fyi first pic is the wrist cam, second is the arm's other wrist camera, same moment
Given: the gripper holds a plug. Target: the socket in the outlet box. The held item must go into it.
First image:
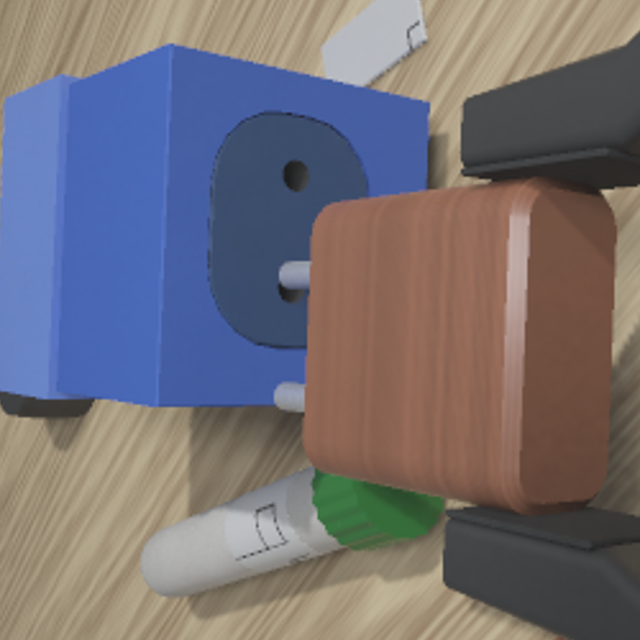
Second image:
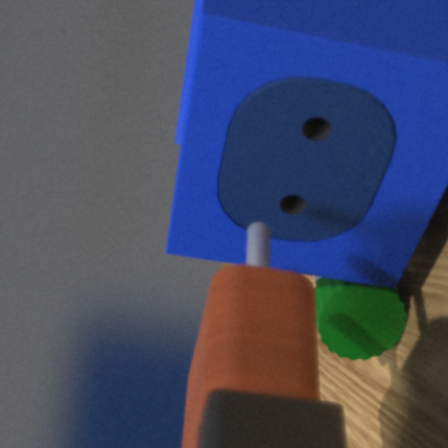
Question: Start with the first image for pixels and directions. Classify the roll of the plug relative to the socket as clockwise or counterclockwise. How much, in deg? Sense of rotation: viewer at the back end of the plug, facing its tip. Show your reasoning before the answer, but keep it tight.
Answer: Across its tip, its midline runs from (283, 409) to (289, 262)
Matched to the socket, that would run from (283, 409) to (289, 262)
So it's rolled about 0°
Answer: 0 degrees

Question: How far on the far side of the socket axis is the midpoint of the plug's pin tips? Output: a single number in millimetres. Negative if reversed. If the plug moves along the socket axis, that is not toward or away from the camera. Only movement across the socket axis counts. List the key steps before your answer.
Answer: The first image: tip at (286, 335), socket at (293, 231)
The second image: tip at (249, 262), socket at (303, 168)
Let g be the gap along the axis, d the offset away from the first image's camera, and s the offset downward in the first image
s ≈ 16.9 mm
In the first image it looks -2.9 mm out along the axis: 0.54 g + 0.84 d - 0.07 s = -2.9
In the second image it looks -11.6 mm across the axis (right is positive): 0.98 d - 0.19 s = -11.6
Solving: g = 10.1 mm, d = -8.6 mm
Answer: -8.6

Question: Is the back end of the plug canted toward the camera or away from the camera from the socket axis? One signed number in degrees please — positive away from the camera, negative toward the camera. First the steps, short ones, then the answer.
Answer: If it were straight, the plug would be seen about 32° from end-on
It's seen about 32° from end-on
Its back end leans 32 - 32 = 0°
Answer: 0
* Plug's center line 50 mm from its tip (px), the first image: (508, 344)
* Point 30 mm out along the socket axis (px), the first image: (404, 221)
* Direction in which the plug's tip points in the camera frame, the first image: [-0.65, -0.02, 0.76]
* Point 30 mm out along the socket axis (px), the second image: (308, 282)
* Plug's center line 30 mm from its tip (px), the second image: (245, 387)
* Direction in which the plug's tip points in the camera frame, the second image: [0.00, -0.75, 0.67]
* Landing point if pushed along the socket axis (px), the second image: (250, 227)
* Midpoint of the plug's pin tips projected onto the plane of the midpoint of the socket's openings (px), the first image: (253, 334)
